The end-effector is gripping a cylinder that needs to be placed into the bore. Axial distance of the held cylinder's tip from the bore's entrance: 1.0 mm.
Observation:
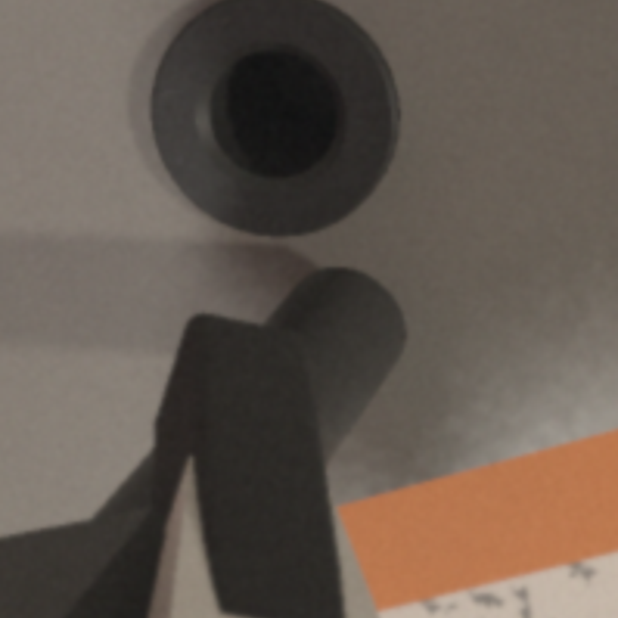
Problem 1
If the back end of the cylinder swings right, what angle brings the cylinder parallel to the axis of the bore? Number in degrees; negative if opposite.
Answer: 9.4
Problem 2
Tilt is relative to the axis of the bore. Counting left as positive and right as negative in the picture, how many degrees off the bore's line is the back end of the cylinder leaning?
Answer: 9.4°
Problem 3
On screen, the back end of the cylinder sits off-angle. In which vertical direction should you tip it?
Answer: Up
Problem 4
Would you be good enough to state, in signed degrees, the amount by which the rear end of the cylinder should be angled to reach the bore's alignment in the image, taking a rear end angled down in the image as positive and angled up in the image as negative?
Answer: -6.4°
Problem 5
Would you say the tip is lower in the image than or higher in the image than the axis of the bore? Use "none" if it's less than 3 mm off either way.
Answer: lower
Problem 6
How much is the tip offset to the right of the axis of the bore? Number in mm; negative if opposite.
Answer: 7.3
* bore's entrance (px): (270, 117)
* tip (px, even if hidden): (349, 320)
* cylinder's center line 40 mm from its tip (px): (143, 586)
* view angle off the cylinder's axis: 31.9°
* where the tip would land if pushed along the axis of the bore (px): (350, 316)
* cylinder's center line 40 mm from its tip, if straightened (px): (243, 541)
